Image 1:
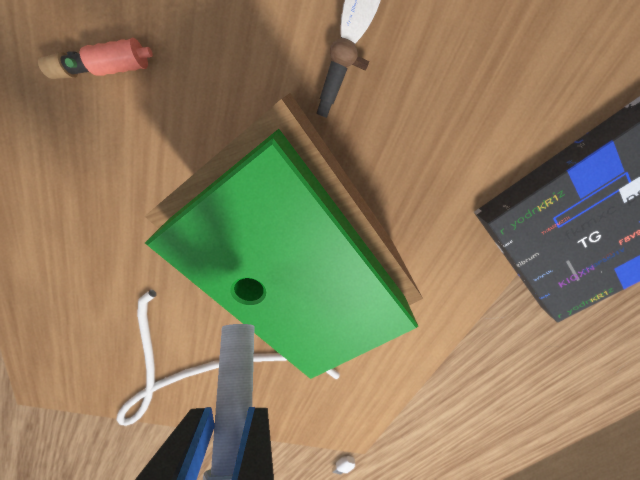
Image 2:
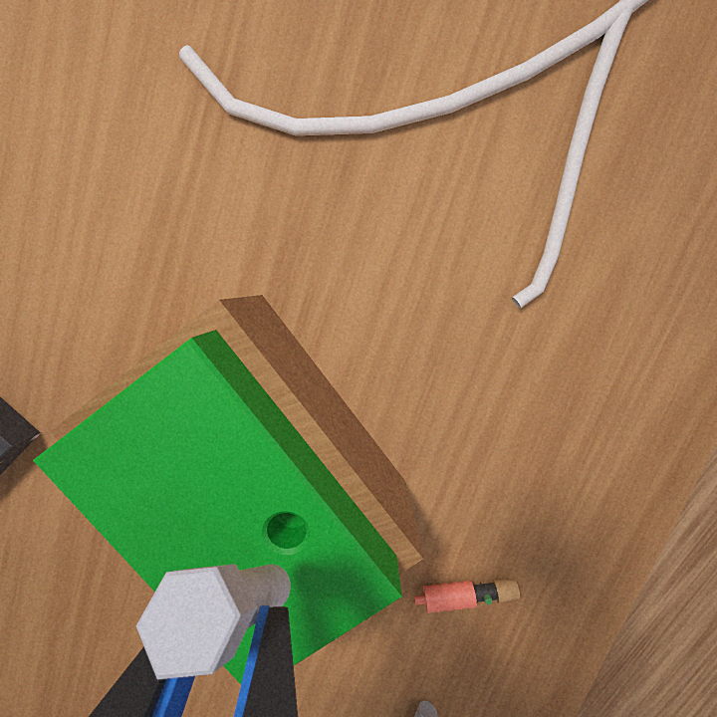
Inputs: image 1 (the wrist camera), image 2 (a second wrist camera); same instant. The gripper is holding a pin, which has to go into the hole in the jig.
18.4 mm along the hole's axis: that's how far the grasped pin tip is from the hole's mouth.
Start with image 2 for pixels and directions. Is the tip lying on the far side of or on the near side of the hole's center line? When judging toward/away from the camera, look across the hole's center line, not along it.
far side
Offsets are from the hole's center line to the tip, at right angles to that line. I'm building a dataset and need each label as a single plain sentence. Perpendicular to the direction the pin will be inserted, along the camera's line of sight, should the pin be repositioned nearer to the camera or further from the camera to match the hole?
It should be repositioned nearer to the camera.
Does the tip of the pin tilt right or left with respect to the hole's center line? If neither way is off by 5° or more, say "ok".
right
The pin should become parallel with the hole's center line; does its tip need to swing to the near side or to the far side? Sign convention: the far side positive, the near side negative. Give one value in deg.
-32
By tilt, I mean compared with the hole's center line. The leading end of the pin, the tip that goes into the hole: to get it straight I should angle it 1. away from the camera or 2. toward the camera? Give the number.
2
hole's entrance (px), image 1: (248, 291)
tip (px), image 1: (238, 326)
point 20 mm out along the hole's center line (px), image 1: (236, 334)
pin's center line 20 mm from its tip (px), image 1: (234, 402)
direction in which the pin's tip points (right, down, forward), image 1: [-0.07, -0.89, 0.44]
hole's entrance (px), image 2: (285, 533)
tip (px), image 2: (269, 587)
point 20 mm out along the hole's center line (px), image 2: (269, 586)
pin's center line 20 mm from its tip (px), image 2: (242, 598)
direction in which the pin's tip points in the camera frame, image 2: [0.06, 0.40, 0.91]
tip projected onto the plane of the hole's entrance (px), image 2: (284, 538)
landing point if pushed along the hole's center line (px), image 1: (249, 288)
